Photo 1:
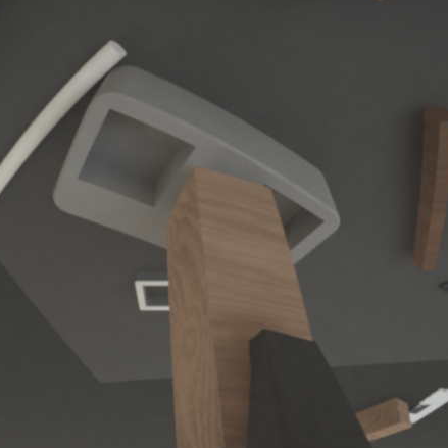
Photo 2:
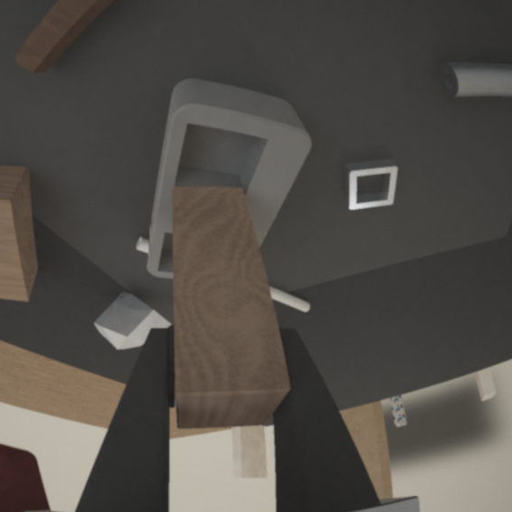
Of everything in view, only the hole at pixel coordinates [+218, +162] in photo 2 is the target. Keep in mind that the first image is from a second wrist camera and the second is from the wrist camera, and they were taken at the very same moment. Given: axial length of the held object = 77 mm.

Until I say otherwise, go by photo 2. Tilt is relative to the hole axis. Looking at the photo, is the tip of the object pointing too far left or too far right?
It's pointing too far left.

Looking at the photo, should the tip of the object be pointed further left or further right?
It should be pointed further right.

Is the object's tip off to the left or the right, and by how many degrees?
The left, 2°

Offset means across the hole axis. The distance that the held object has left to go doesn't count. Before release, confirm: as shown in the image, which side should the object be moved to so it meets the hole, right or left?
Right

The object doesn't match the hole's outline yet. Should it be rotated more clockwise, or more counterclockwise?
It should be rotated more clockwise.

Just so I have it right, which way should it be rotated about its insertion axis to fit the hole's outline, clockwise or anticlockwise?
Clockwise

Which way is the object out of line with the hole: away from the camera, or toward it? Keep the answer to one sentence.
It is out of line away from the camera.

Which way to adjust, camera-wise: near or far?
Near.

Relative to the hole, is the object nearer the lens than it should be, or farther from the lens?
Farther

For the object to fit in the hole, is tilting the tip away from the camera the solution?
No

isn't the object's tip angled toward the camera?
no

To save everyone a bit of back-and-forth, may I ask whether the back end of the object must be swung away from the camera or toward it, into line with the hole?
Away
